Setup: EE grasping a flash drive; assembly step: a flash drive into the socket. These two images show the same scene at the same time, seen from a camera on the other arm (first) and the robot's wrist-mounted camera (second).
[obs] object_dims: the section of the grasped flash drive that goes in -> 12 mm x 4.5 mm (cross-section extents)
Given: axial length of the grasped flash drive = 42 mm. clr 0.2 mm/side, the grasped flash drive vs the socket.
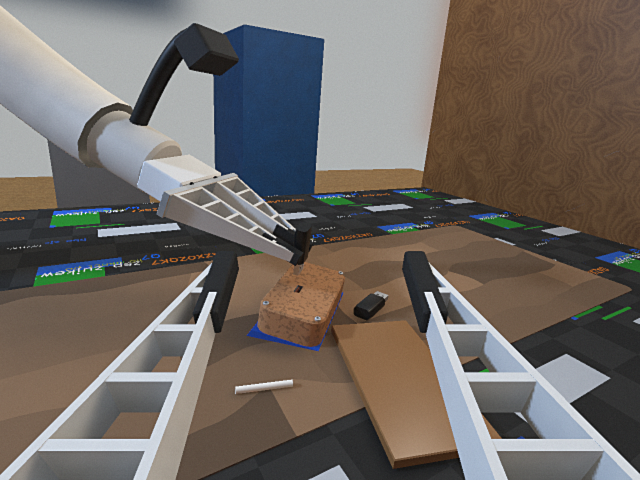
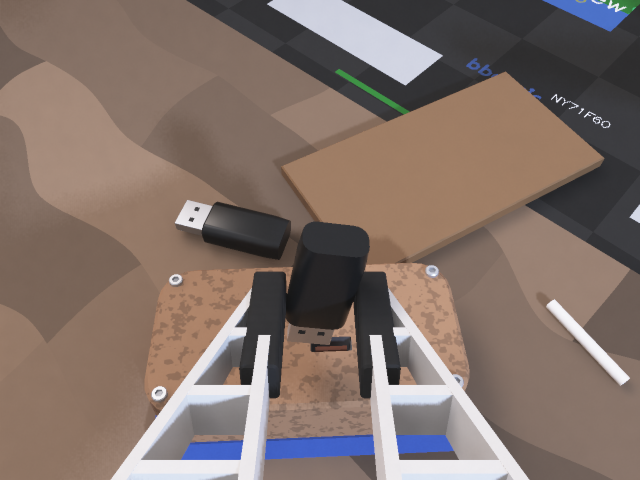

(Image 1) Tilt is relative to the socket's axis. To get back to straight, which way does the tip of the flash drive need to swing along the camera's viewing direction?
Toward the camera
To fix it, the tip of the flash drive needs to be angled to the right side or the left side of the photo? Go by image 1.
It needs to be angled to the left side.
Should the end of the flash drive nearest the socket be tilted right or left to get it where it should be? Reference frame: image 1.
left
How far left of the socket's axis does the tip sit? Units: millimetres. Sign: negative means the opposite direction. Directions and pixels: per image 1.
3
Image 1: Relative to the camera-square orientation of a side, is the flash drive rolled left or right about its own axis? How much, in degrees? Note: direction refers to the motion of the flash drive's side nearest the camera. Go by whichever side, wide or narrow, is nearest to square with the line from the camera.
Hard to tell from this view: somewhere between 36° left and 4° left. I'd look again from closer, or from another side.
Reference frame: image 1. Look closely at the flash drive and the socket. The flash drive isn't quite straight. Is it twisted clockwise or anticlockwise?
clockwise
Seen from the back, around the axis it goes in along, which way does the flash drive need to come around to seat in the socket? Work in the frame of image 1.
Counterclockwise
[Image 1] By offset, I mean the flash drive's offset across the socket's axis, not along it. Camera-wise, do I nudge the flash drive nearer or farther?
nearer
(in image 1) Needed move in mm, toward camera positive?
8 mm
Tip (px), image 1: (298, 271)
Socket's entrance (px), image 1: (298, 289)
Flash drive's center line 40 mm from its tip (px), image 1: (303, 229)
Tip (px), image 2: (308, 336)
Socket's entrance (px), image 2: (331, 344)
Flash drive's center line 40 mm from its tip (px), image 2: (334, 245)
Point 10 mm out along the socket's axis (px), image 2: (331, 326)
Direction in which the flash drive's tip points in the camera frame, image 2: [-0.16, 0.65, 0.74]
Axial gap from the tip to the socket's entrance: 12 mm
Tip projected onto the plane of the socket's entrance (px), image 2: (309, 357)
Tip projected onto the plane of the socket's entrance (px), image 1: (296, 284)
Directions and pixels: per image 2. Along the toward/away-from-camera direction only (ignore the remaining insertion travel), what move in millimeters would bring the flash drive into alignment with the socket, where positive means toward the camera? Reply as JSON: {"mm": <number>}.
{"mm": -5}
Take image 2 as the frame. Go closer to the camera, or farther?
Farther.
